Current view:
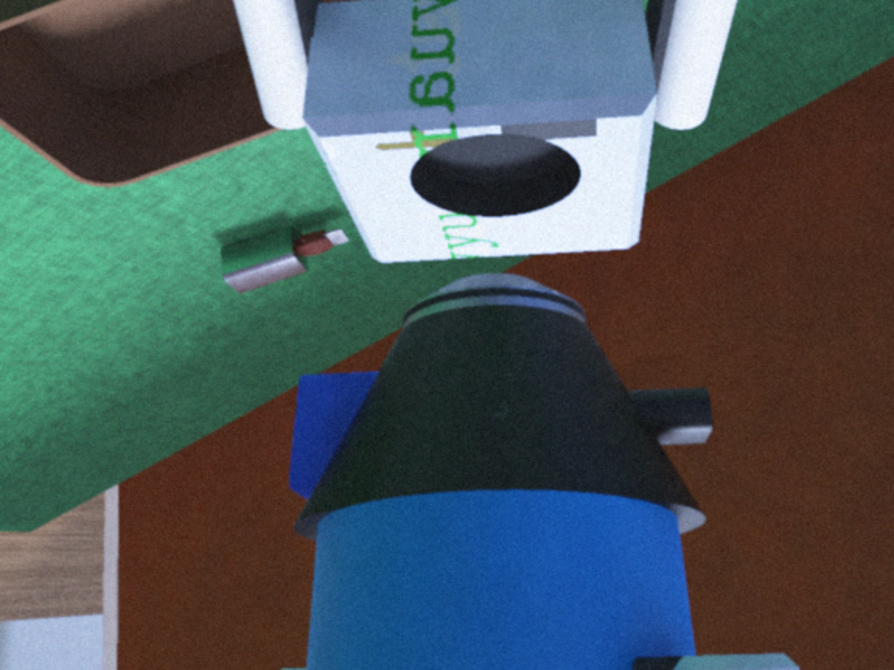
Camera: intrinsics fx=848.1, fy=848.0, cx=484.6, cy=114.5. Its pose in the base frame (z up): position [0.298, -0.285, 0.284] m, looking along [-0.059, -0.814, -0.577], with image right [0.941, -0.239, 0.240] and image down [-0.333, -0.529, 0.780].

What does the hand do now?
Move the grasped insert 8.9 mm away from the viewer. Then push it straight in.
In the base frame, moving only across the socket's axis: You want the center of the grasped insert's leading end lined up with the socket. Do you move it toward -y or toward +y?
-y
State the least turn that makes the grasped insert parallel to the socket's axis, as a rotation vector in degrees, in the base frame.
[0, 0, 0]
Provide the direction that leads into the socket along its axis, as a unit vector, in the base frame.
[0.23, 0.00, -0.97]
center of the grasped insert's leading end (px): x=493, y=291
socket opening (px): x=495, y=179
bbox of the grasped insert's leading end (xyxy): [447, 273, 539, 308]
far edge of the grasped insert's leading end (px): x=493, y=308
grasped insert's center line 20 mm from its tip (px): x=497, y=460
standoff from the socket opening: 21.0 mm
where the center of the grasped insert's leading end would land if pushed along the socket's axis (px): x=489, y=148
